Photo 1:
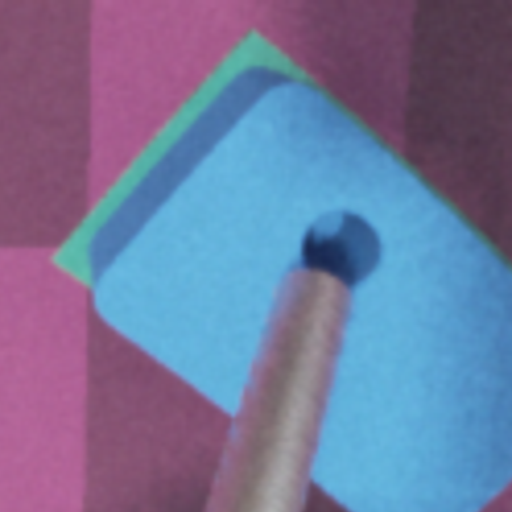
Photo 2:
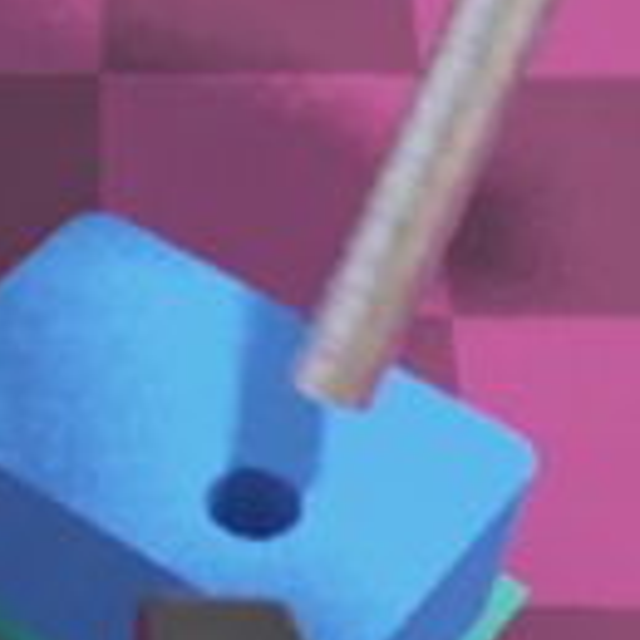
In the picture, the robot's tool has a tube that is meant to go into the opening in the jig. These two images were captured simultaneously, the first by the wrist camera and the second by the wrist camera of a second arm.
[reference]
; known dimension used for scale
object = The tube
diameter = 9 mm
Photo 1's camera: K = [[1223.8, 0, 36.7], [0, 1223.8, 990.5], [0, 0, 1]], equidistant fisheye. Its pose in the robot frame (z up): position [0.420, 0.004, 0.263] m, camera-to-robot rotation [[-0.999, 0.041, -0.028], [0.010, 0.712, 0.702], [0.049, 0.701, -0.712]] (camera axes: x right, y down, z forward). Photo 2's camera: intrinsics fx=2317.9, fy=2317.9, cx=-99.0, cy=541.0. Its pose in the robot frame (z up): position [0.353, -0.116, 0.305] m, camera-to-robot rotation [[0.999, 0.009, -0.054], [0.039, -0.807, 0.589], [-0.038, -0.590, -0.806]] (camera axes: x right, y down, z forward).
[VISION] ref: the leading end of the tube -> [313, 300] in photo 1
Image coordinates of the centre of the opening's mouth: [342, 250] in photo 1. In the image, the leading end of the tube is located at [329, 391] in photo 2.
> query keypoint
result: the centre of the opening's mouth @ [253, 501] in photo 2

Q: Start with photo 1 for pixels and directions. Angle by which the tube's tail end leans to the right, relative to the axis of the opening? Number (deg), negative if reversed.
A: -17
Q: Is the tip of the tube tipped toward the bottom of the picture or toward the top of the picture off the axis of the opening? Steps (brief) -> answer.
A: Tip at [313, 300]
20 mm back along its center line: [279, 419]
If it were straight, that would be at [352, 356]
The difference has a component of 78.4 px toward the bottom of the picture
At about 9.14 px/mm, that's 78.4 / 9.14 = 8.6 mm
Its tail end leans asin(8.6 / 20) = 25° that way, so its tip points toward the top of the picture
=> up
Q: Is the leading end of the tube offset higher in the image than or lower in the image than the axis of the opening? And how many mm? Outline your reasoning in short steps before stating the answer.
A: Tip at [313, 300], opening at [342, 250]
Gap along the axis ≈ 13.3 mm
Pushed straight in, it lands at [292, 270]
Its miss has a component of 24.2 px toward the bottom of the picture
Scale that way ≈ 7.64 px/mm
Offset = 24.2 / 7.64 = 3.2 mm
=> 3.2 mm lower
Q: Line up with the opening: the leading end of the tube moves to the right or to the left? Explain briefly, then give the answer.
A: Tip at [313, 300], opening at [342, 250]
Gap along the axis ≈ 13.3 mm
Pushed straight in, it lands at [292, 270]
Its miss has a component of 48.3 px to the left
Scale that way ≈ 8.14 px/mm
Offset = 48.3 / 8.14 = 5.9 mm
=> right
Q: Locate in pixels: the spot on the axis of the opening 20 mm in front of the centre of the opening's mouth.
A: [382, 295]
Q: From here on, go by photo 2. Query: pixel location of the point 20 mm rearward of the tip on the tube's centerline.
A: [413, 206]
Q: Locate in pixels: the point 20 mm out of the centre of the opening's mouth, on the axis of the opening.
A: [280, 364]
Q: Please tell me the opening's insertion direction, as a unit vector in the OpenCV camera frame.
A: [-0.01, 0.64, 0.77]
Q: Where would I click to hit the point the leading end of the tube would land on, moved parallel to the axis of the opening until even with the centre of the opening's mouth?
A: [309, 480]
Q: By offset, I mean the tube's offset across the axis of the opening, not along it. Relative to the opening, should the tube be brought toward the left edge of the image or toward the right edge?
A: It should be brought toward the left edge.
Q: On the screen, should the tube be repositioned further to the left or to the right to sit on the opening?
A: It should be repositioned further to the left.
